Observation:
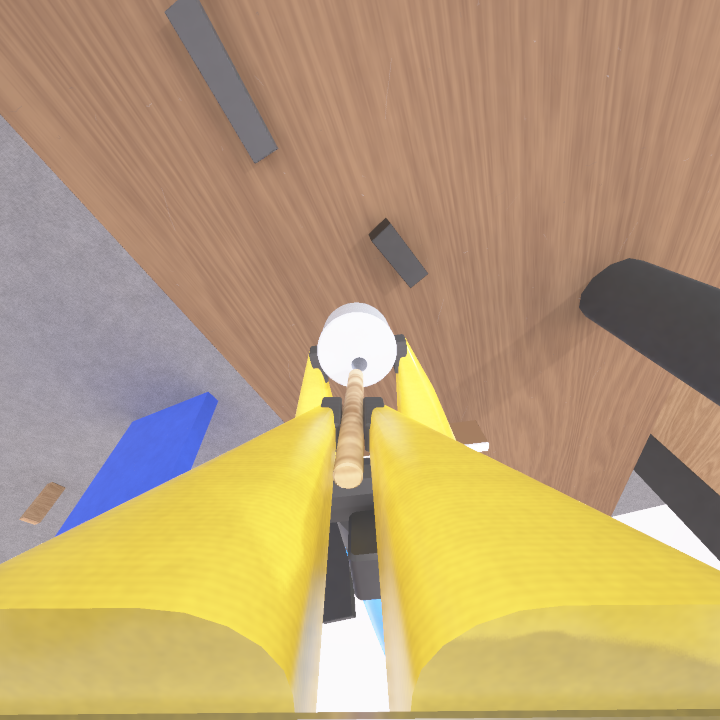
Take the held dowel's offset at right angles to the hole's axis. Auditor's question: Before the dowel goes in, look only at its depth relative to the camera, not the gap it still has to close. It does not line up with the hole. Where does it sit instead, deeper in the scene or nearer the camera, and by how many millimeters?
Deeper in the scene, 3.0 mm
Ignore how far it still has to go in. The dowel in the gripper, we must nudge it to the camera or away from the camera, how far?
To the camera, 3.0 mm.
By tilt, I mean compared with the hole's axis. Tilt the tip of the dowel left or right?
Left
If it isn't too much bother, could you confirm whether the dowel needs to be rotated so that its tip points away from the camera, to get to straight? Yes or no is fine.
No
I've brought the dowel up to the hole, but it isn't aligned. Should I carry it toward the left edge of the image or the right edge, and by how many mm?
The right edge, 1.3 mm
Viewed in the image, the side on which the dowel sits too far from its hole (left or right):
Left
